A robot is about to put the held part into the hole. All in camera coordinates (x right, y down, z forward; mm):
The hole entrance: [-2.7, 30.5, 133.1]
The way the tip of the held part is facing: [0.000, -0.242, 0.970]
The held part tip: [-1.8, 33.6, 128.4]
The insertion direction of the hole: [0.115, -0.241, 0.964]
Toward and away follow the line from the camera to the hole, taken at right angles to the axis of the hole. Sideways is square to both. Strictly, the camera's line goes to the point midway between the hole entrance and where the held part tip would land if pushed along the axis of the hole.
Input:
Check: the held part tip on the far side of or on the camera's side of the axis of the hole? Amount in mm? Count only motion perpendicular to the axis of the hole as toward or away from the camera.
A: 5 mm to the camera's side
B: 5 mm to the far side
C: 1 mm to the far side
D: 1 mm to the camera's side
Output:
C
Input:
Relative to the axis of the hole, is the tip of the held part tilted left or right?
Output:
left
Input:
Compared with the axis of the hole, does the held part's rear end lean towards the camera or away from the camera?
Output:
towards
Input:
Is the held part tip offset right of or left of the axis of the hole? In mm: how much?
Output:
right, 2 mm
